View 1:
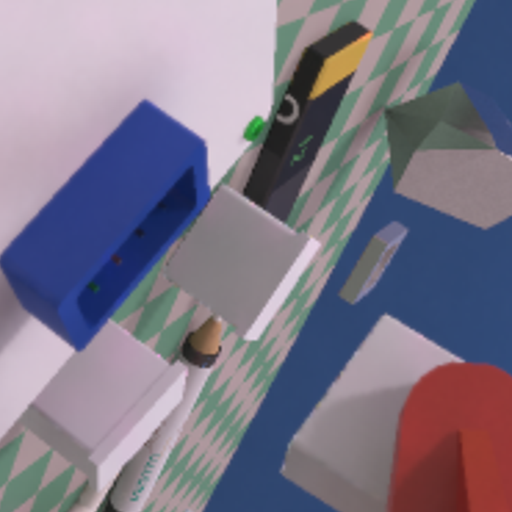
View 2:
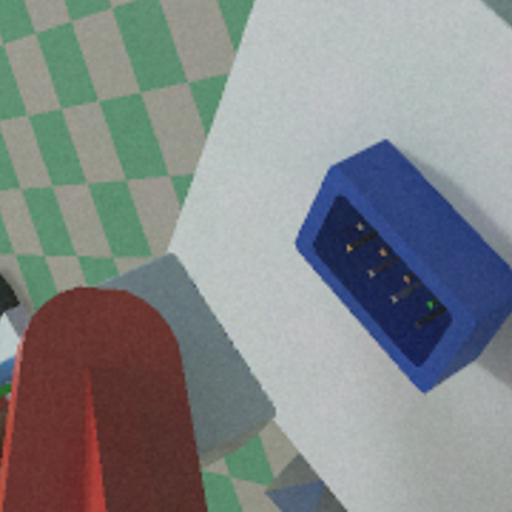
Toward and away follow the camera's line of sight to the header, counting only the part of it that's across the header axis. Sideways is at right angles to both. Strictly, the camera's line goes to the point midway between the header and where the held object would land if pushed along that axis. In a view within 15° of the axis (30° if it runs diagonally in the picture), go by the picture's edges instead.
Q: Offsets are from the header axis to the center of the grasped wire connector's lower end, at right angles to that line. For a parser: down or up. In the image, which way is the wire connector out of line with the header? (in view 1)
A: down

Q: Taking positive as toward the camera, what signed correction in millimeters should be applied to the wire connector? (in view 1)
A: +6 mm
